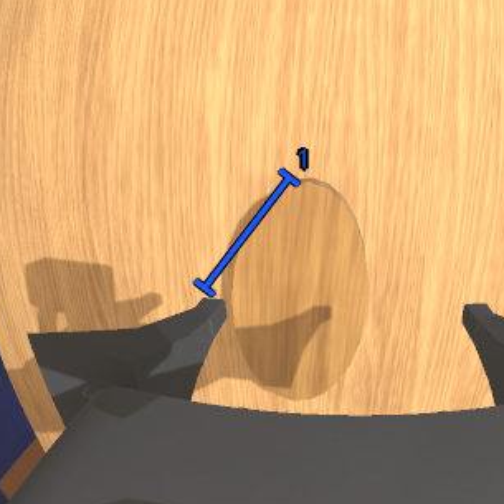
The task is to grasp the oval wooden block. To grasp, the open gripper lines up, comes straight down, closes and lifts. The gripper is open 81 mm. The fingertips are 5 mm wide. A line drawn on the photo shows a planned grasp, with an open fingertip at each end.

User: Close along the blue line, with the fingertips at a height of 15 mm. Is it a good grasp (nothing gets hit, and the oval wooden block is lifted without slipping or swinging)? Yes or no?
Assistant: No
